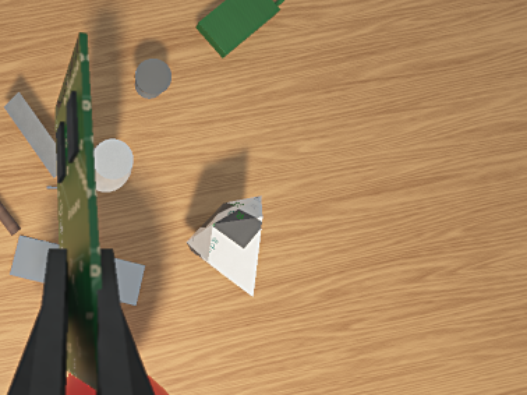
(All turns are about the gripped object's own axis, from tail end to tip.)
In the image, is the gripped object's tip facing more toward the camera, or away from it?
Away

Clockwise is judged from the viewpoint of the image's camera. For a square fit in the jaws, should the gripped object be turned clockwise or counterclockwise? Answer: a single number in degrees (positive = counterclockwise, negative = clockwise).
12
